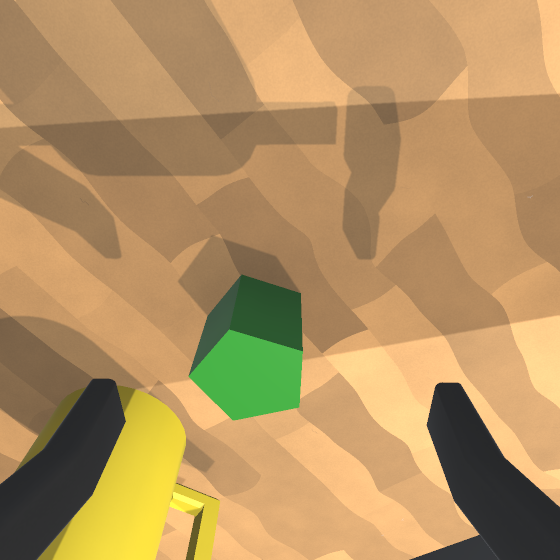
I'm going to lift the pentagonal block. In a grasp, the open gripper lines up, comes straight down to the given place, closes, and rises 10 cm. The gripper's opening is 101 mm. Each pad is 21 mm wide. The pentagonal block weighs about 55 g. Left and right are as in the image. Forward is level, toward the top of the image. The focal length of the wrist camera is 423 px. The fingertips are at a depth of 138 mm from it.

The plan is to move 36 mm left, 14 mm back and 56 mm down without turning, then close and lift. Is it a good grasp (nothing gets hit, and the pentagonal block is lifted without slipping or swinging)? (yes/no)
yes
